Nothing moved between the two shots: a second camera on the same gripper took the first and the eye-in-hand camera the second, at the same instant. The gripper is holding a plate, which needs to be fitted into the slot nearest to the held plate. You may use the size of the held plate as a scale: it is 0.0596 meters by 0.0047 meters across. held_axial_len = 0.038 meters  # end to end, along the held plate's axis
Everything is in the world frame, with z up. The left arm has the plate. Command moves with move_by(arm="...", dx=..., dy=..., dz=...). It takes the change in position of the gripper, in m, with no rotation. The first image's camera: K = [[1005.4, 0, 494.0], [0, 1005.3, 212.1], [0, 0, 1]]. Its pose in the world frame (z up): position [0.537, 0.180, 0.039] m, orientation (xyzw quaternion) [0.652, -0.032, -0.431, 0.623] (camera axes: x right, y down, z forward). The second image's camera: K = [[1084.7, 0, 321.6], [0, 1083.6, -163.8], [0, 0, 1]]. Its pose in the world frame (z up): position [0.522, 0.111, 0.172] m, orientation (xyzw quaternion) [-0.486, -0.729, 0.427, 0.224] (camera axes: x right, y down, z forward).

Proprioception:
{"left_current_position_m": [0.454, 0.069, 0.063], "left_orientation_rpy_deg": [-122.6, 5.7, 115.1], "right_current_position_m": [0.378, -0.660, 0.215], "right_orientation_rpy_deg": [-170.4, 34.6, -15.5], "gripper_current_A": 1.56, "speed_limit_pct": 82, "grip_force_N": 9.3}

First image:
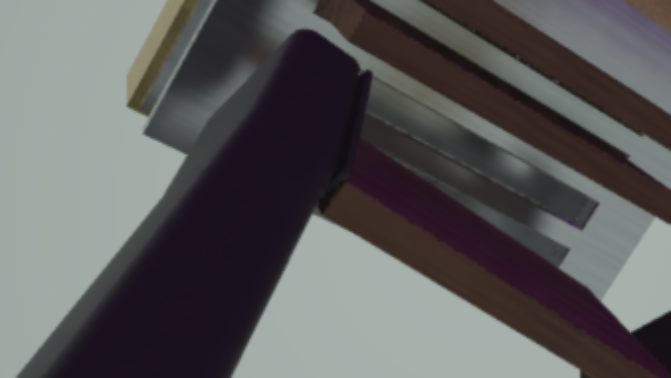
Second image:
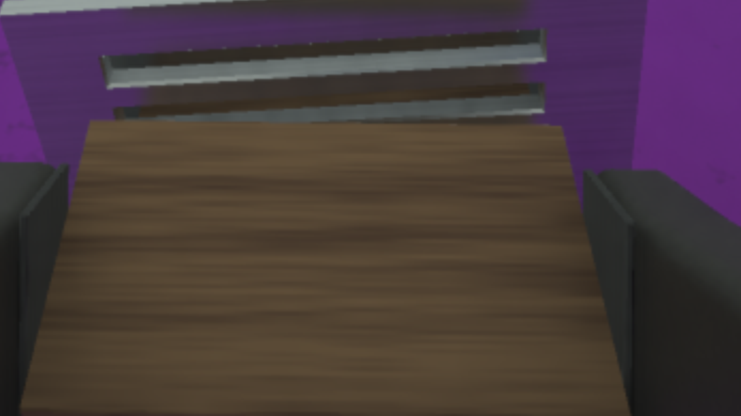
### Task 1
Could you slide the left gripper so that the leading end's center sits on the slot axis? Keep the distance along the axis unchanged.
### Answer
move_by(arm="left", dx=0.000, dy=0.000, dz=0.001)
